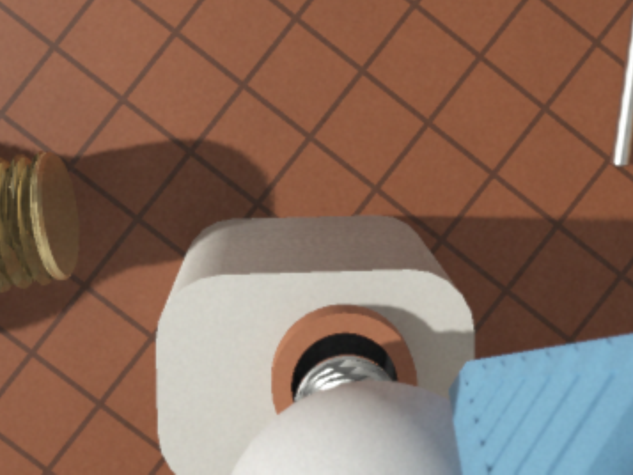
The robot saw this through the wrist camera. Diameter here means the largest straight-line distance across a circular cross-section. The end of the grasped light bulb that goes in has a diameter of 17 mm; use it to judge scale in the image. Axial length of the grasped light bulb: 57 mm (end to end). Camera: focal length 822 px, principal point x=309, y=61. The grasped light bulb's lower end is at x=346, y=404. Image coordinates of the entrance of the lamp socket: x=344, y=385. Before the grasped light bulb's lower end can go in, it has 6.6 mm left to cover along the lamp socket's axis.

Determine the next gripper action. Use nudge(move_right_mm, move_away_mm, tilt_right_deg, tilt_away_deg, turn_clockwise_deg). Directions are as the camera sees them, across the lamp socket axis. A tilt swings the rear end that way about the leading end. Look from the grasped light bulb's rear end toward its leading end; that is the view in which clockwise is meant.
nudge(0.3, -0.2, 0, 0, 0)
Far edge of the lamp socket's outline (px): x=354, y=437
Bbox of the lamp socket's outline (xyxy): [291, 332, 397, 438]
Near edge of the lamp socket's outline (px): x=334, y=333
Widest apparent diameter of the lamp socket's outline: 108 px
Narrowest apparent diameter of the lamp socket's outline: 105 px
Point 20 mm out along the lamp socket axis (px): x=356, y=445
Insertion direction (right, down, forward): [-0.04, -0.03, 1.00]
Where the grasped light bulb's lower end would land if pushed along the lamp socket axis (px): x=342, y=387
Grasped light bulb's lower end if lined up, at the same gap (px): x=348, y=403
